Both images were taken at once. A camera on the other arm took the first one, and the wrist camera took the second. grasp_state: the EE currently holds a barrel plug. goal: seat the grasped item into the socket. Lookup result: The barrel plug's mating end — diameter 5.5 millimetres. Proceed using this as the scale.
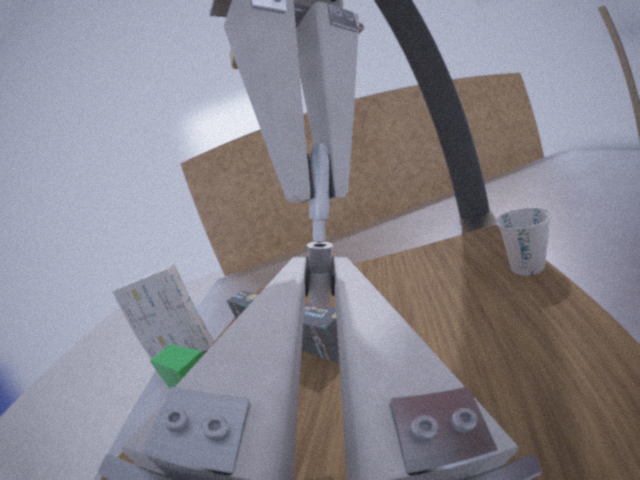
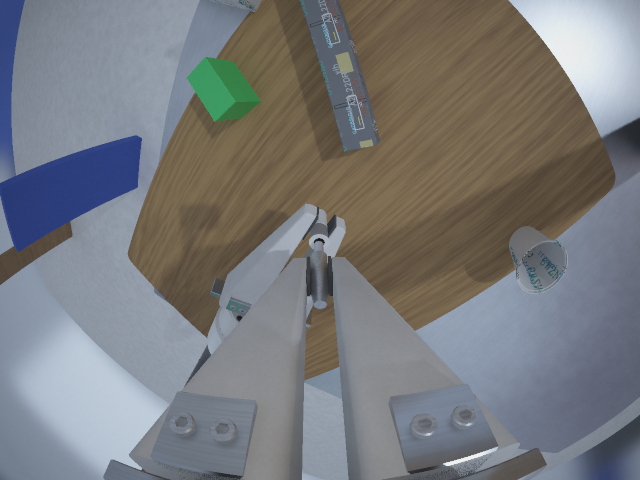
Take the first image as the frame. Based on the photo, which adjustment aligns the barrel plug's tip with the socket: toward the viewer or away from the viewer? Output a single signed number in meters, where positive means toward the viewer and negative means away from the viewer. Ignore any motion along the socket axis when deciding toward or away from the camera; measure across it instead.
-0.0001
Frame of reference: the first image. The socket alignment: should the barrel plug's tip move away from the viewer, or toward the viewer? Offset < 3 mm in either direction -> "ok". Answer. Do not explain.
ok
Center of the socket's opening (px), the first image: [319, 245]
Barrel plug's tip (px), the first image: [319, 241]
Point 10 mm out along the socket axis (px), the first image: [319, 223]
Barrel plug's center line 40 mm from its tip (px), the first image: [318, 152]
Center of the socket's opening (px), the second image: [319, 242]
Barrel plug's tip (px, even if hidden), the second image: [318, 244]
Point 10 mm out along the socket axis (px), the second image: [319, 253]
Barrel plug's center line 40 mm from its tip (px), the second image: [320, 298]
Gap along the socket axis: 0.0017 m
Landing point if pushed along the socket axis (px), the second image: [318, 242]
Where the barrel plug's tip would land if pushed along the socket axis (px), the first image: [319, 245]
